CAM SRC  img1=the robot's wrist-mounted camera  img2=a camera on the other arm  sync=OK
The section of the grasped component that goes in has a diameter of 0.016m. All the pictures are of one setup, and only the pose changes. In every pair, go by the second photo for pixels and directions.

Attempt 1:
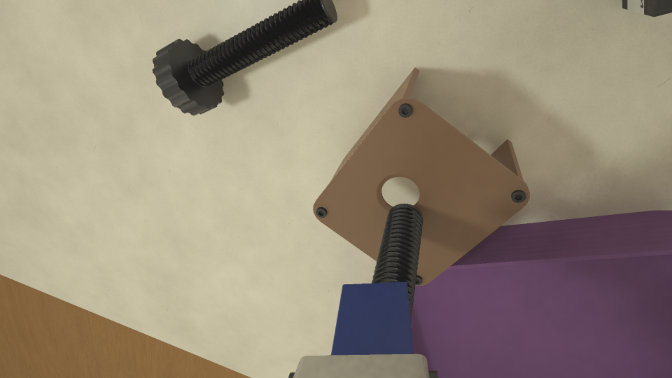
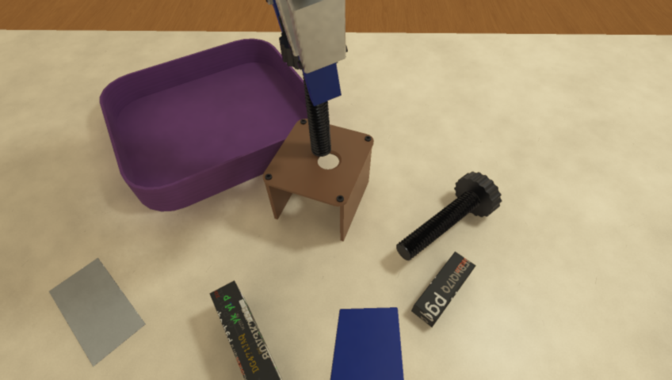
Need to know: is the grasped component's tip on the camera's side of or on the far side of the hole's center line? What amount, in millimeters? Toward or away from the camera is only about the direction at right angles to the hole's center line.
far side, 9.7 mm
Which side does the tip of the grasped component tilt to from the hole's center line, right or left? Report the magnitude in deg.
right, 1.0 deg
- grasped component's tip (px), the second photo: (321, 150)

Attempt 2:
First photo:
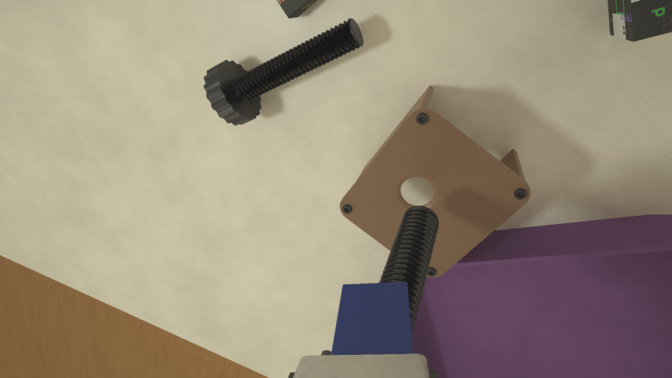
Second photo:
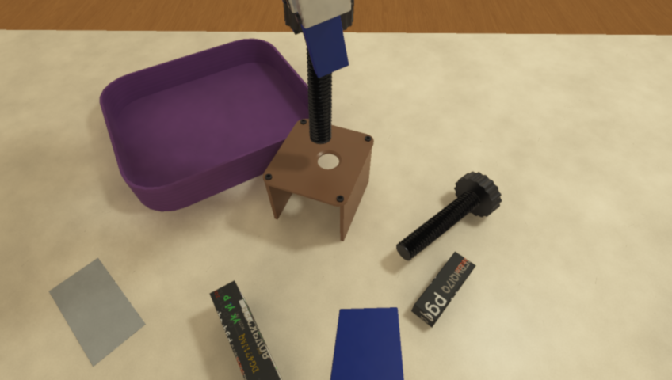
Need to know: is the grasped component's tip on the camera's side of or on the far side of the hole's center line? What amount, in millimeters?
camera's side, 1.1 mm
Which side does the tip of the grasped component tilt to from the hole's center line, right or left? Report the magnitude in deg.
left, 2.4 deg
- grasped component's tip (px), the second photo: (320, 138)

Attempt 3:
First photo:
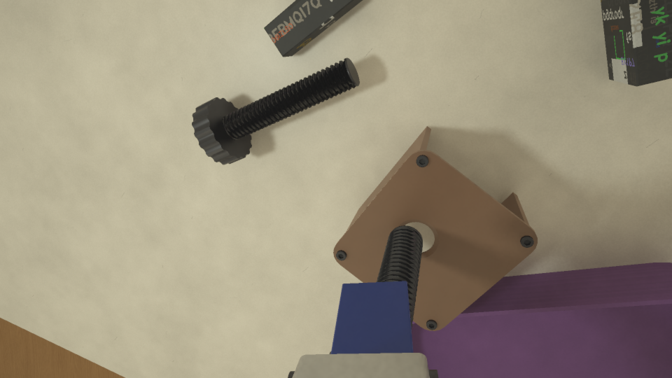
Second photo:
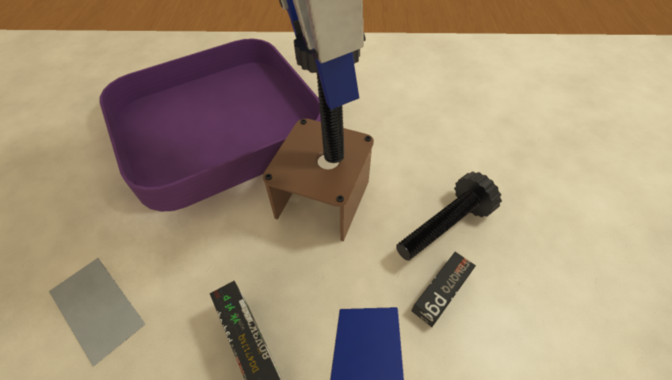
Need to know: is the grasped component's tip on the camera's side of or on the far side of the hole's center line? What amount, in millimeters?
camera's side, 0.6 mm
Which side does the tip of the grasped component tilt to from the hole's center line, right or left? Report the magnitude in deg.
right, 1.5 deg
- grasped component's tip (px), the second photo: (334, 156)

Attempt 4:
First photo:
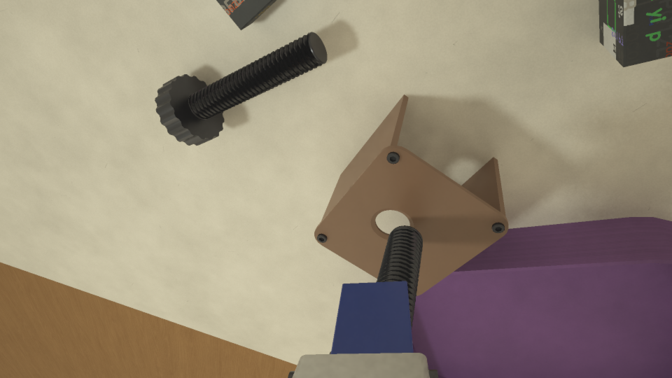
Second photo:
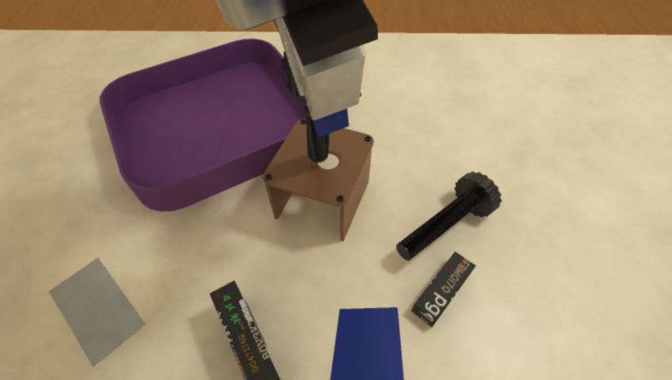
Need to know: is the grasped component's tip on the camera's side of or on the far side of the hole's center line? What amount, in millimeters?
camera's side, 0.7 mm
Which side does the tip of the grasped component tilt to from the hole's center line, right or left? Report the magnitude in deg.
left, 2.5 deg
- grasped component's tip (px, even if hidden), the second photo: (318, 154)

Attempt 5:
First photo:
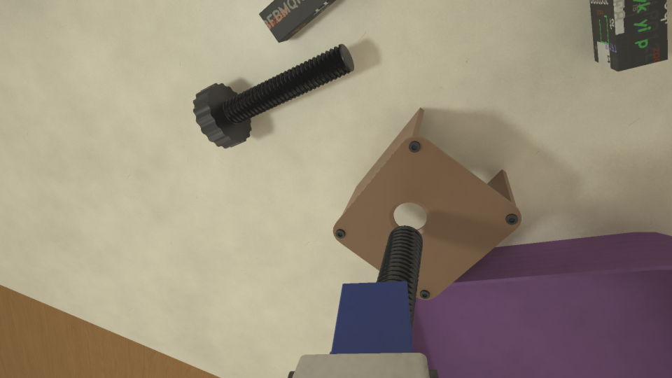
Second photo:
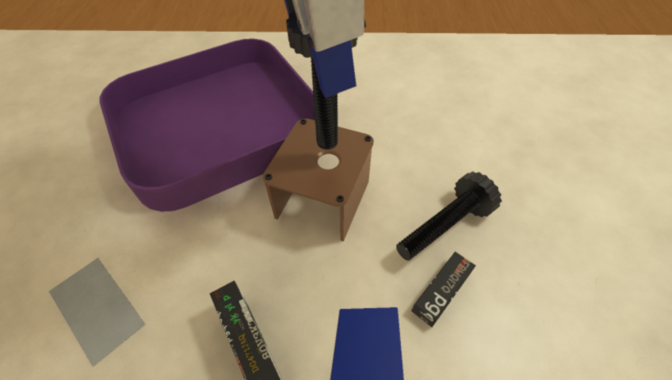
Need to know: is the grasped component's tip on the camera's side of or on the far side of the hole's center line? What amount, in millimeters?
0.0 mm
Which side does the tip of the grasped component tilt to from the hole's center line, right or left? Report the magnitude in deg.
left, 0.3 deg
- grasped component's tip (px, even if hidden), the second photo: (327, 142)
